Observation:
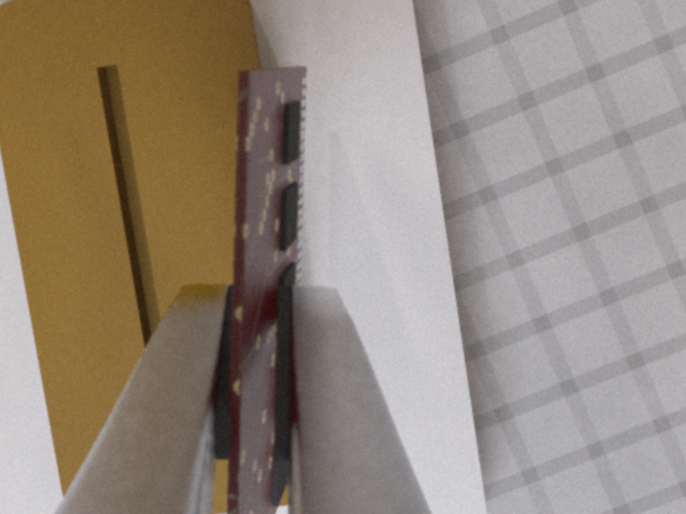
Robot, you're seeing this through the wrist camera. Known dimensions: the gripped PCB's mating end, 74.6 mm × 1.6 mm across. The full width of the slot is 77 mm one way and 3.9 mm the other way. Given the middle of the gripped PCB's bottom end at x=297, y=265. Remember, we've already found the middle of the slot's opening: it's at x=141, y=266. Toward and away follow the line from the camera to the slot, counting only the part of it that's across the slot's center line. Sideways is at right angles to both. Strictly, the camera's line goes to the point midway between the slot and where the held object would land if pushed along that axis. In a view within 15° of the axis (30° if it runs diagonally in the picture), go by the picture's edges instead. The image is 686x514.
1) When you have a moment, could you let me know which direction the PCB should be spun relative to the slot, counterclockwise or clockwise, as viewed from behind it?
Counterclockwise
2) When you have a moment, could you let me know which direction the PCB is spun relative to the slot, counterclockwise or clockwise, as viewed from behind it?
Clockwise
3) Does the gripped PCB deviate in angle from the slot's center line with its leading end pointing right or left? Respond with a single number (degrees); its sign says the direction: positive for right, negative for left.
+9.9
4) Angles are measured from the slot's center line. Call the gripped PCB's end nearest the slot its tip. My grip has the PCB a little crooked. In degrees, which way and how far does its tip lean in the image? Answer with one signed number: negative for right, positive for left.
-9.9°
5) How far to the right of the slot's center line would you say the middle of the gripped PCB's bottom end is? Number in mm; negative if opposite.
+27.0
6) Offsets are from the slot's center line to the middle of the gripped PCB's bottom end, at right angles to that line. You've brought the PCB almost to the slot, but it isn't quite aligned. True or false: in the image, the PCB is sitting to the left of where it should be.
False
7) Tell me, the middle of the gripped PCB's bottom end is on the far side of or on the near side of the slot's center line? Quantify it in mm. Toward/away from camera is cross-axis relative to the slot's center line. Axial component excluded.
near side, 12.4 mm
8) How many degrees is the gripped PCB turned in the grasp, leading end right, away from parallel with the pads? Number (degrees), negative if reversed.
+12.6
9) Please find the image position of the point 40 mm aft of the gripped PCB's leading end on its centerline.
x=237, y=347
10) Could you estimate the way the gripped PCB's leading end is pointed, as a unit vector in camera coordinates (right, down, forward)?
[0.20, -0.03, 0.98]
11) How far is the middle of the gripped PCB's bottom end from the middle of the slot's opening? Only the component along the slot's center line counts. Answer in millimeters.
1.3 mm
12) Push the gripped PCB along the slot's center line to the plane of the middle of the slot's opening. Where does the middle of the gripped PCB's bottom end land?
x=297, y=263
